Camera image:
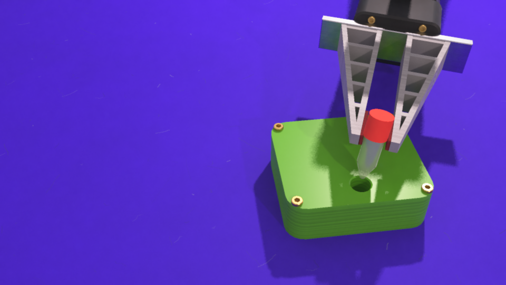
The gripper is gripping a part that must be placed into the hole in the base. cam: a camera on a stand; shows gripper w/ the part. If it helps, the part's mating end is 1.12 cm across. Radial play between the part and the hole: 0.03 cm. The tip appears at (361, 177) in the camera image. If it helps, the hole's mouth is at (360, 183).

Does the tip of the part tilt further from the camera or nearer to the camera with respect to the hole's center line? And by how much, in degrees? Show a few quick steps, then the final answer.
If it were straight, the part would be seen about 46° from end-on
It's seen about 58° from end-on
Its back end leans 58 - 46 = 12° further from the camera, so its tip points nearer to the camera
Answer: nearer, 12 deg

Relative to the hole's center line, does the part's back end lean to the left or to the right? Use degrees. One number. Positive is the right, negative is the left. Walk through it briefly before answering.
Tip at (361, 177)
30 mm back along its center line: (376, 132)
If it were straight, that would be at (369, 137)
The difference has a component of 6.4 px to the right
At about 1.91 px/mm, that's 6.4 / 1.91 = 3.4 mm
Its back end leans asin(3.4 / 30) = 7° that way, so its tip points to the left
Answer: 7

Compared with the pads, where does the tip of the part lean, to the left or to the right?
left

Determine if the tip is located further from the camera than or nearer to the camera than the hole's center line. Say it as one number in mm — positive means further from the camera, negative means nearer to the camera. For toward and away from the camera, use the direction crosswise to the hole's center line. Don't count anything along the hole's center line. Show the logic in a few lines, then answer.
Tip at (361, 177), hole at (360, 183)
Gap along the axis ≈ 1.8 mm
Pushed straight in, it lands at (361, 179)
Its miss has a component of 4.0 px further from the camera
Scale that way ≈ 1.23 px/mm
Offset = 4.0 / 1.23 = 3.3 mm
Answer: 3.3

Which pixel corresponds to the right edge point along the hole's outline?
(371, 185)

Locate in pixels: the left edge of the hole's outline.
(350, 181)

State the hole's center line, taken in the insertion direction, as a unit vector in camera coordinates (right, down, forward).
[0.01, 0.75, 0.66]

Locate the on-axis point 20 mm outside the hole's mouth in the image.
(365, 157)

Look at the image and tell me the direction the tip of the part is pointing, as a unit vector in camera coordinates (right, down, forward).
[-0.16, 0.85, 0.51]

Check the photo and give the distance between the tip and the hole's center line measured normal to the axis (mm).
3.3 mm
